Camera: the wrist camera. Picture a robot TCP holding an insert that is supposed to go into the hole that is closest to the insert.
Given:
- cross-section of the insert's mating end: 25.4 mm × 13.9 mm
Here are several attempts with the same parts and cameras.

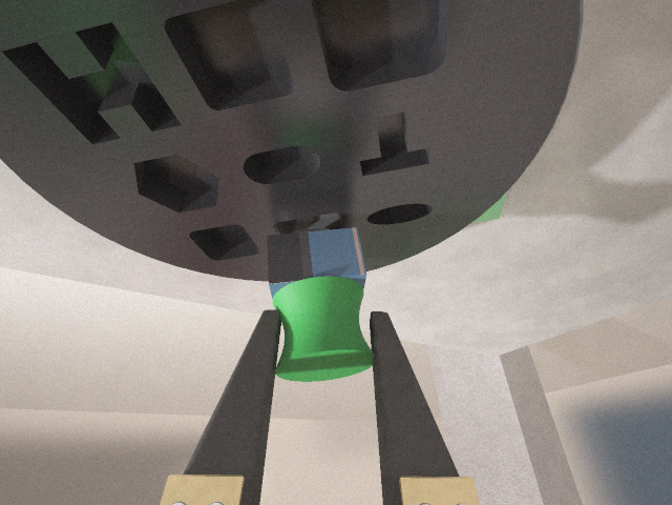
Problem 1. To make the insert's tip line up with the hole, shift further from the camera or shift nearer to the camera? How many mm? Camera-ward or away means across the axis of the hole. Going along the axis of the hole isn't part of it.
Nearer, 2.2 mm
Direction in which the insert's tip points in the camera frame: [-0.13, -0.83, 0.55]

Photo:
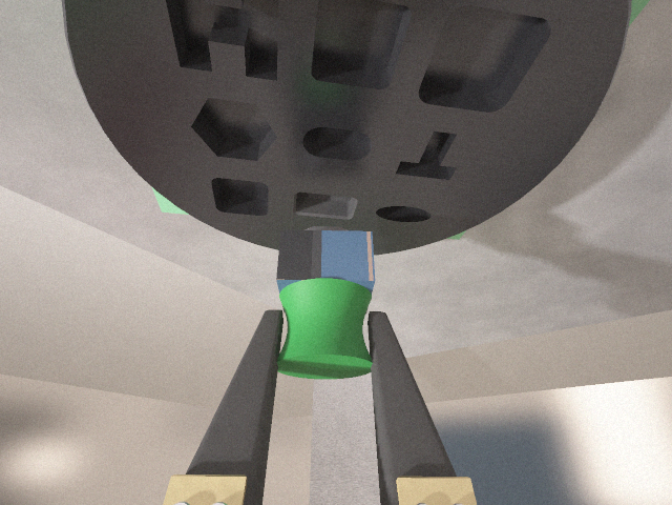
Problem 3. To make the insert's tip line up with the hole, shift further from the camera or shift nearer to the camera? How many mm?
Further, 5.8 mm
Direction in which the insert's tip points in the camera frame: [0.00, -0.86, 0.52]
